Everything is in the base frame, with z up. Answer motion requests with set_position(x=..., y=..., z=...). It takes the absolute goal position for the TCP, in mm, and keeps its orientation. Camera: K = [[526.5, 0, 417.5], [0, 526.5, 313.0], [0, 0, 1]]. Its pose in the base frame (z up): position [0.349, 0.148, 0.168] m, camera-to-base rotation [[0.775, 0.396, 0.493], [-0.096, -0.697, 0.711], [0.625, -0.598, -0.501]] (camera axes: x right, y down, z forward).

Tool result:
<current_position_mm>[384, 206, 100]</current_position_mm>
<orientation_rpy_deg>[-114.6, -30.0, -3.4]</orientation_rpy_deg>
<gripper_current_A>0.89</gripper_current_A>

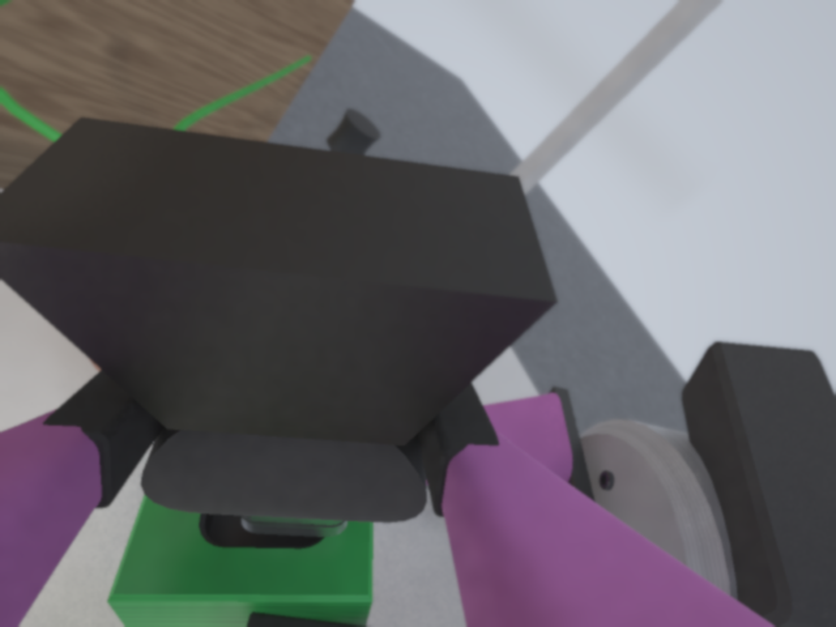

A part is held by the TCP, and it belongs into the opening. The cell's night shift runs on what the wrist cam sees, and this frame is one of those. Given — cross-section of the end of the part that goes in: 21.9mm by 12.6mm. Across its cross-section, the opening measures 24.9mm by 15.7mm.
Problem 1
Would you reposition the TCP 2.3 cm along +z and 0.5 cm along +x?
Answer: set_position(x=389, y=206, z=123)
